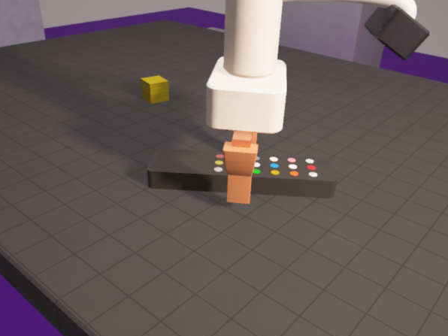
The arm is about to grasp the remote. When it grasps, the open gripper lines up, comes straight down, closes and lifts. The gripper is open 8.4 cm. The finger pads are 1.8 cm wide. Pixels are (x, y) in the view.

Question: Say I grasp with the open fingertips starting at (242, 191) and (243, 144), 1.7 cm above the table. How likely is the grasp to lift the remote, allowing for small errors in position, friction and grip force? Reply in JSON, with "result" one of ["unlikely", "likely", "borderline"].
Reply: {"result": "borderline"}
